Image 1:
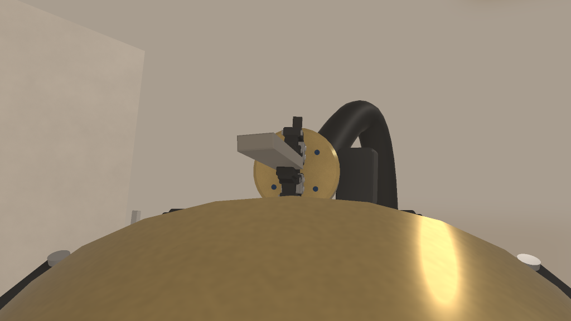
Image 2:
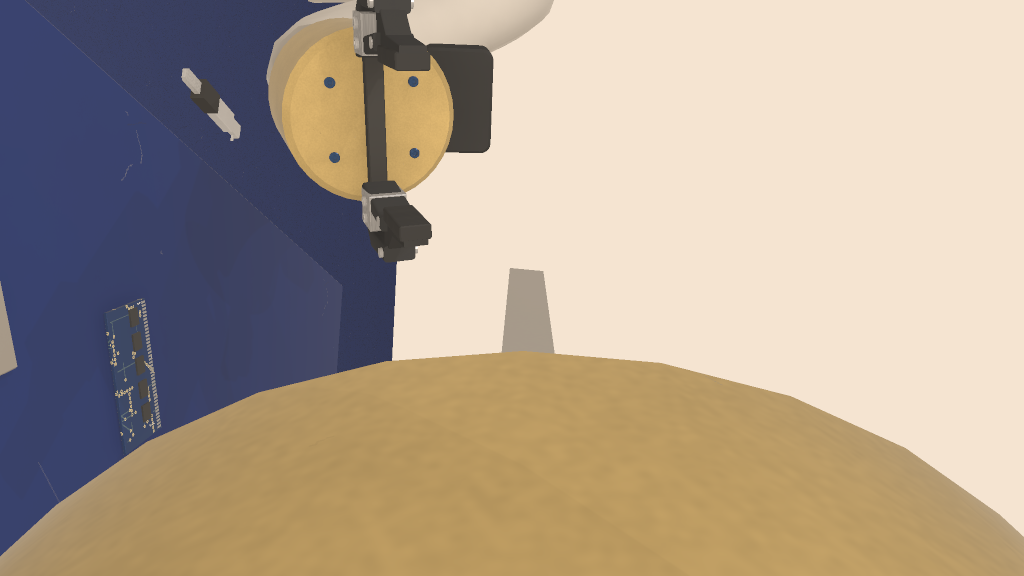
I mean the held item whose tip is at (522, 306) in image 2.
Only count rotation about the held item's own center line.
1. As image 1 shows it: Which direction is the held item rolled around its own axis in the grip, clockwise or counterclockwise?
counterclockwise
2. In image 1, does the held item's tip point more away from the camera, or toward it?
toward
